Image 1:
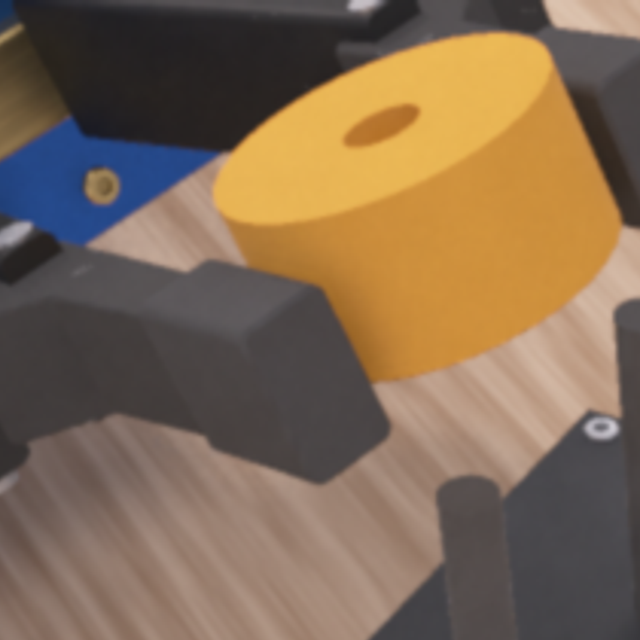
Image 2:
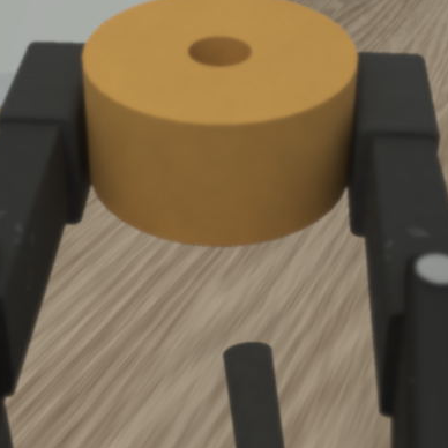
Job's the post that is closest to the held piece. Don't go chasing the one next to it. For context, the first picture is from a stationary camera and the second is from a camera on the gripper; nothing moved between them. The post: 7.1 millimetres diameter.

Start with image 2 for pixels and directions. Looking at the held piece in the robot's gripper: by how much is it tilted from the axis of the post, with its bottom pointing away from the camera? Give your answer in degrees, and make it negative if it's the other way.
19
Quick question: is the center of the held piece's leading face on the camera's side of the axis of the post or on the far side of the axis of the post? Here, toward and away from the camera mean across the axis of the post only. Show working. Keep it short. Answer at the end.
Image 2: bottom at (219, 167), post at (247, 352)
Image 1: bottom at (458, 286), post at (468, 494)
Let g be the gap along the axis, d the offset away from image 2's camera, and s the offset to the right in image 2
s ≈ -0.4 mm
In image 2 it looks 25.6 mm out along the axis: 0.91 g + 0.42 d = 25.6
In image 1 it looks 21.2 mm out along the axis: 0.79 g - 0.45 d - 0.41 s = 21.2
Solving: g = 27.5 mm, d = 1.5 mm
=> far side
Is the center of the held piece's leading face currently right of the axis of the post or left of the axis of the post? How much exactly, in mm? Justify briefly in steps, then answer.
Bottom at (219, 167), post at (247, 352)
Gap along the axis ≈ 27.4 mm
Pushed straight on, it lands at (243, 347)
Its miss has a component of 3.0 px left
Scale that way ≈ 6.91 px/mm
Offset = 3.0 / 6.91 = 0.4 mm
=> left, 0.4 mm
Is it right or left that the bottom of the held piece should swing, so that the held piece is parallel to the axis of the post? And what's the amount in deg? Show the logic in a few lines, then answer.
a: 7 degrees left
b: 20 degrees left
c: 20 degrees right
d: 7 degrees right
Bottom at (219, 167)
10 mm back along its center line: (219, 106)
If it were straight, that would be at (210, 98)
The difference has a component of 8.4 px right
At about 7.27 px/mm, that's 8.4 / 7.27 = 1.2 mm
Its back end leans asin(1.2 / 10) = 7° that way, so its bottom points left
=> d
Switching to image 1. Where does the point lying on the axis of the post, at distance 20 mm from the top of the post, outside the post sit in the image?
(450, 342)
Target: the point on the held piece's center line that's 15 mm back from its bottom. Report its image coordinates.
(396, 157)
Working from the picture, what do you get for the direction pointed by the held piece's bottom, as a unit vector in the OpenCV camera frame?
[0.31, 0.75, 0.58]
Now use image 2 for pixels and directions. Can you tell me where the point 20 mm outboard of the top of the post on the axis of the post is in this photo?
(229, 220)
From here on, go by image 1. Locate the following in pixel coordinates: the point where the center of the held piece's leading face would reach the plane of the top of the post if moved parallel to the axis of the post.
(482, 498)
